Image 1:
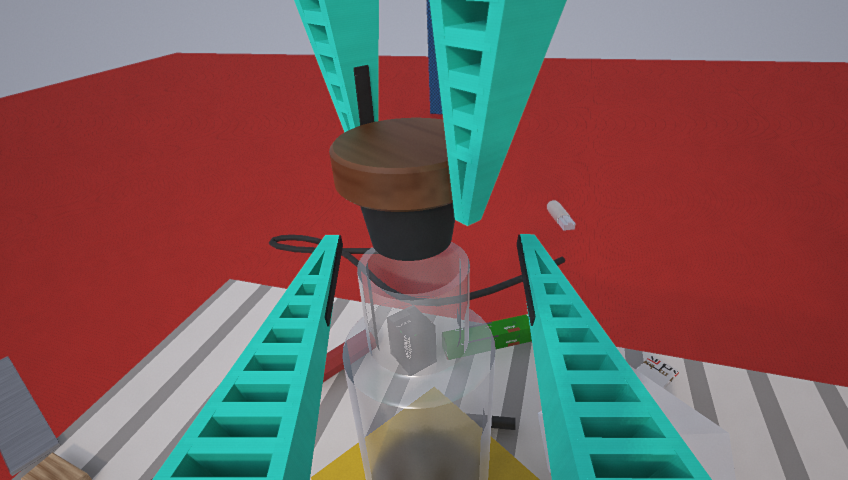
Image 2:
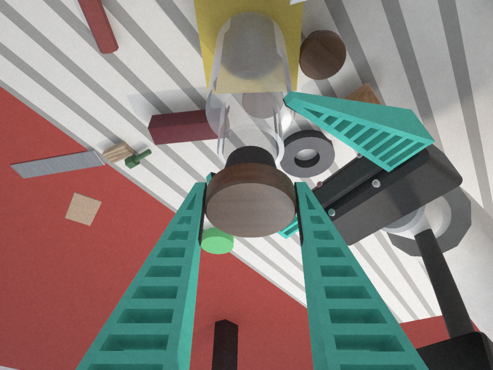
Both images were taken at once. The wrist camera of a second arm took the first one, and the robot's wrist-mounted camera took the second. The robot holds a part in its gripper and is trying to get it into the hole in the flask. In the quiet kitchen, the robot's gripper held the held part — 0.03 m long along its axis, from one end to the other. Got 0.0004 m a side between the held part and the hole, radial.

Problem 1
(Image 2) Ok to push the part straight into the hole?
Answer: Yes. It's lined up and straight, so slide it straight in.
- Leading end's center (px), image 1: (411,238)
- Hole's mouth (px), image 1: (413,264)
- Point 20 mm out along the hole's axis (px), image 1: (409,204)
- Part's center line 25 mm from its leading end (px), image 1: (406,156)
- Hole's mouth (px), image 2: (250,151)
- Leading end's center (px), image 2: (250,164)
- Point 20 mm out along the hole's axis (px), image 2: (250,180)
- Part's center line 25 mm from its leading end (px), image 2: (250,204)
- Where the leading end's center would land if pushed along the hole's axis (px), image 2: (250,151)
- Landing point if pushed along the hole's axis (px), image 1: (413,264)
